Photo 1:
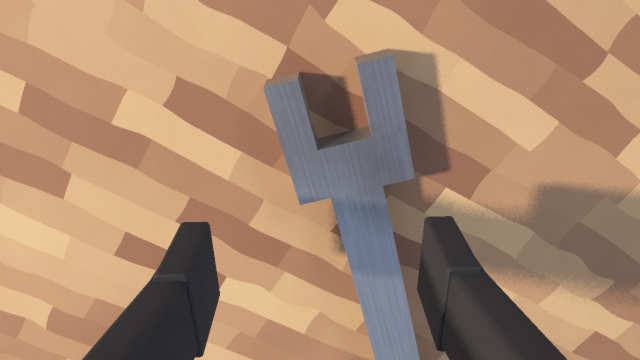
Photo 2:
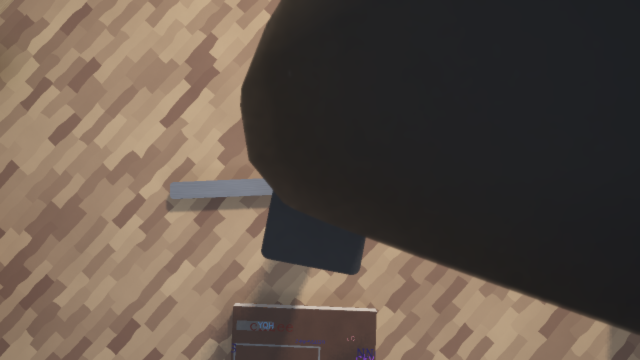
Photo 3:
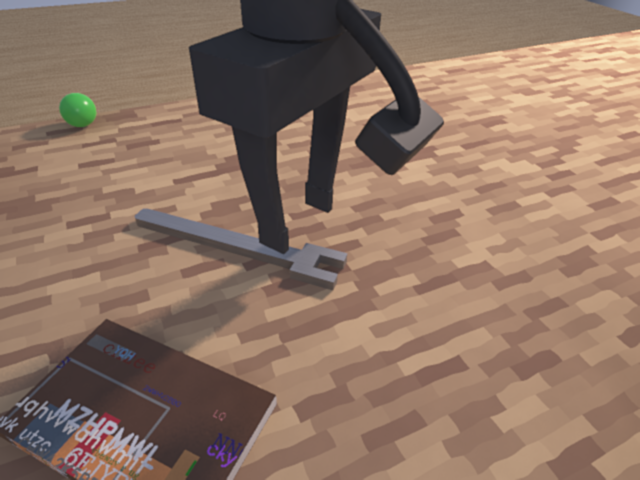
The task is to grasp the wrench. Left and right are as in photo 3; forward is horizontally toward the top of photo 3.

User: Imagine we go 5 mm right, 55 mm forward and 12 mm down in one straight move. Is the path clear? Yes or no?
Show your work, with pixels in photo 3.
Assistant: Path of the gripper's tip: [297, 225] to [304, 200]
Height above the table: 32 mm to 20 mm
Nothing is in the way.
Answer: Yes
